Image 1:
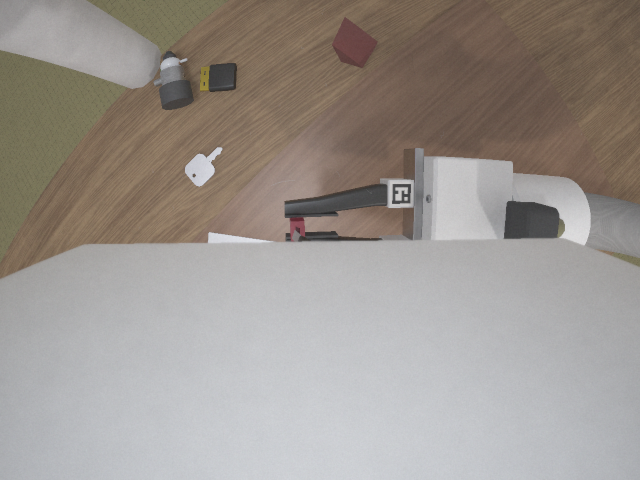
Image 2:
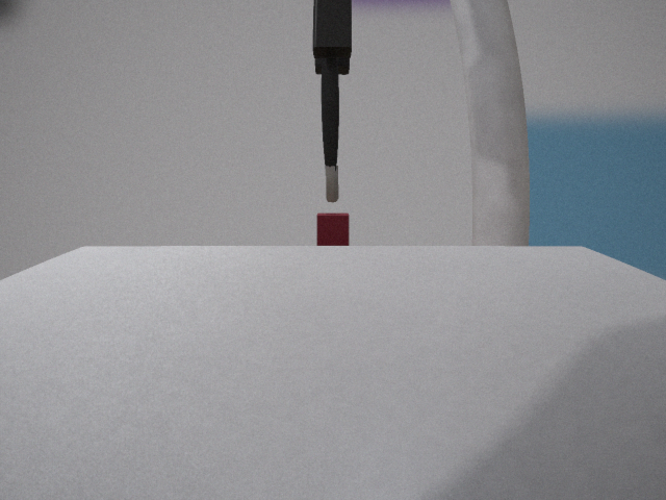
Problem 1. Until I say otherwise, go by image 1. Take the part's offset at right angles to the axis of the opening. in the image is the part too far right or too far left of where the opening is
too far left
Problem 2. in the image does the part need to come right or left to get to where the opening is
right
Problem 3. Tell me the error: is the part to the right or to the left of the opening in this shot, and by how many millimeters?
To the left, 2 millimeters
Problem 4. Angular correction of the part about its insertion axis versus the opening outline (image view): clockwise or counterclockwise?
counterclockwise
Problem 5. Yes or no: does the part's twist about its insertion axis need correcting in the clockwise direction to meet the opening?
No
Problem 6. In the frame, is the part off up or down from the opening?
down
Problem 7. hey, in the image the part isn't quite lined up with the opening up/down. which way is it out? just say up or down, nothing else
down
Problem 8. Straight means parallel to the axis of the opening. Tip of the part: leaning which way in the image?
Left
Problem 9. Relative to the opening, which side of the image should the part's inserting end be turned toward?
Right
